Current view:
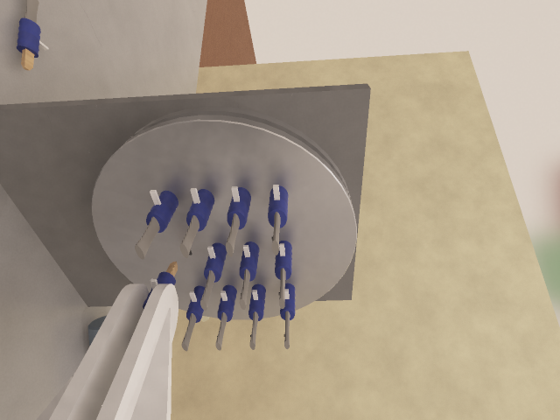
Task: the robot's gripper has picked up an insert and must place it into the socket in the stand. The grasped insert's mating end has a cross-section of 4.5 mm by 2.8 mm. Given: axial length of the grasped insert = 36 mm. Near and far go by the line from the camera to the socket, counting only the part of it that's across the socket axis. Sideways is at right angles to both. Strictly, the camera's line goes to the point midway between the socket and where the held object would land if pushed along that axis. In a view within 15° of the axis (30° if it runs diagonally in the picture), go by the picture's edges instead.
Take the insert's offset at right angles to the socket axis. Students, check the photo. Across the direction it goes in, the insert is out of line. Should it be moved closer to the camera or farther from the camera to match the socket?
Closer
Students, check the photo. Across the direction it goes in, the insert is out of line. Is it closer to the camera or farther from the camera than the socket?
Farther
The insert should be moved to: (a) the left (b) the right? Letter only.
b
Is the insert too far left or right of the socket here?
left
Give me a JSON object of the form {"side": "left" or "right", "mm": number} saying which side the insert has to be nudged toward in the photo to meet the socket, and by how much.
{"side": "right", "mm": 2.7}
